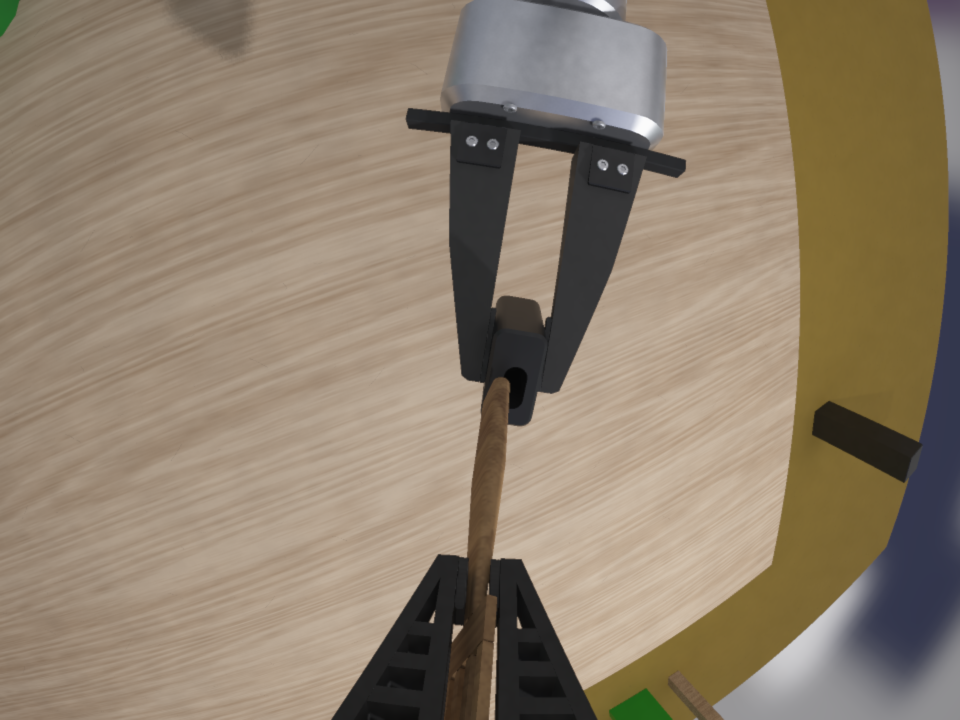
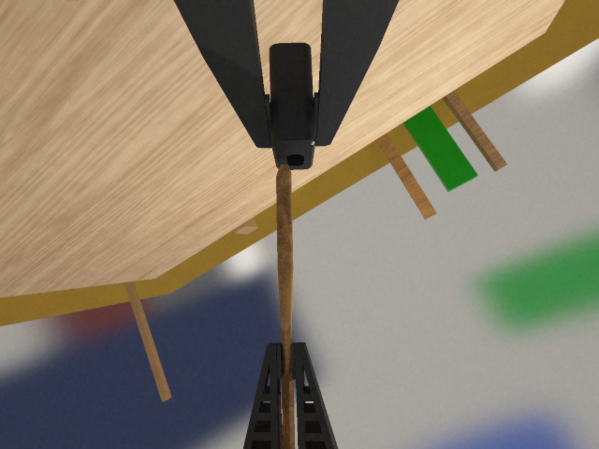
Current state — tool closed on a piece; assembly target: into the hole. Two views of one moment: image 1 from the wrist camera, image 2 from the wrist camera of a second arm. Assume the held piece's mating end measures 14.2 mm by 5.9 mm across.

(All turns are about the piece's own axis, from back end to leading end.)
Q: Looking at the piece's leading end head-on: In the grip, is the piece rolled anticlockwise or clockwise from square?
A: anticlockwise
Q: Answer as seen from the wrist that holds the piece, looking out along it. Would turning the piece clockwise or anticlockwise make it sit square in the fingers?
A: anticlockwise
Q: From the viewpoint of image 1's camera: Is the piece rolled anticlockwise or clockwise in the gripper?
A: clockwise
